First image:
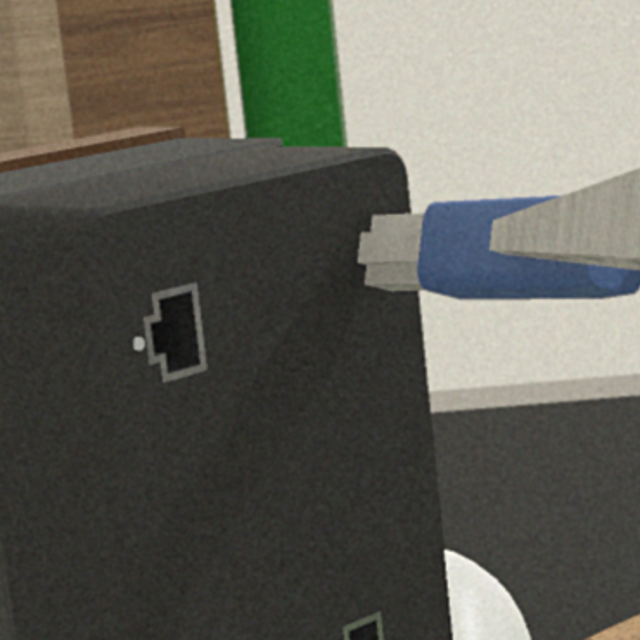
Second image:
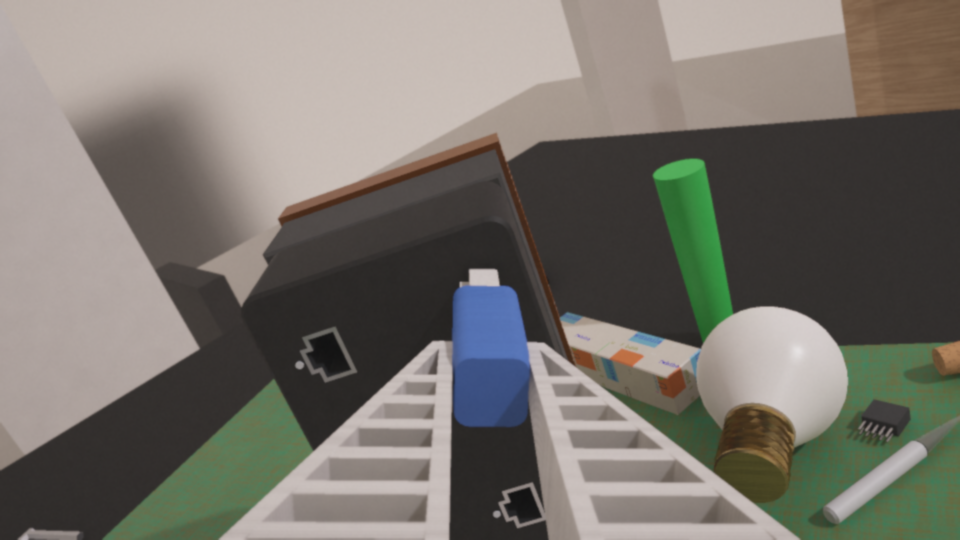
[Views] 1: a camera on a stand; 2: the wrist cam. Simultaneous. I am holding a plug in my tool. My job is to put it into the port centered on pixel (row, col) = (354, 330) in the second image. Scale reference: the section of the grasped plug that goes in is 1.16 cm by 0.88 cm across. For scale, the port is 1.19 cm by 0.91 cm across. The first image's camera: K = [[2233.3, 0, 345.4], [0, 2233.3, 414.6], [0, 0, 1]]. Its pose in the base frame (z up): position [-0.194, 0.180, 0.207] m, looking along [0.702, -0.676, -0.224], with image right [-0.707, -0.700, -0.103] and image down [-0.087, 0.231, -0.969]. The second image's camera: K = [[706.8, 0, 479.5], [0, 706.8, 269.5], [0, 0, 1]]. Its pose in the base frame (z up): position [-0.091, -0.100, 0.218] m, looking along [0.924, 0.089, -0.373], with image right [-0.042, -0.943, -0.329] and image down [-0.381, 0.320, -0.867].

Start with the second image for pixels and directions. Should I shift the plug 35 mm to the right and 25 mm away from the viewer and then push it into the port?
No. That move goes the wrong way. Swing the plug's back end 4° away from the viewer, pivoting on its tip. Twist it 21° anticlockwise, as seen from its back end. Shift the plug 35 mm to the left and 25 mm away from the viewer. Then slide it straight in.

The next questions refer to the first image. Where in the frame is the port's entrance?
[179, 332]

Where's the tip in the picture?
[381, 253]

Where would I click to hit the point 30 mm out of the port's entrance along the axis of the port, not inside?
[311, 345]

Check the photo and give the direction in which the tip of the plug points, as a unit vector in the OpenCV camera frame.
[-0.70, -0.03, 0.71]

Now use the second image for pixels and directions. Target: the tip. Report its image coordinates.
[482, 291]

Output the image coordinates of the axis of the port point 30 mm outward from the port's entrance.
[306, 423]

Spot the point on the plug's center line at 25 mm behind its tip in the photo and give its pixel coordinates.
[486, 333]

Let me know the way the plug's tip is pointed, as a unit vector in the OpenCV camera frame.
[-0.03, -0.33, 0.94]

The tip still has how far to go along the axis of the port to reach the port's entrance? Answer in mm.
3 mm

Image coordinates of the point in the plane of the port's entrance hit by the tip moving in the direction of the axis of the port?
[482, 287]

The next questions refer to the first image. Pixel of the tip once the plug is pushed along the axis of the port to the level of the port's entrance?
[370, 252]

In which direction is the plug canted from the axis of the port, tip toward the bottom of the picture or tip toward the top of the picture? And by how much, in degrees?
4° down

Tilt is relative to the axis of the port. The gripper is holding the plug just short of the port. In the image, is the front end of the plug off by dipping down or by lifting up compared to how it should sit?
down
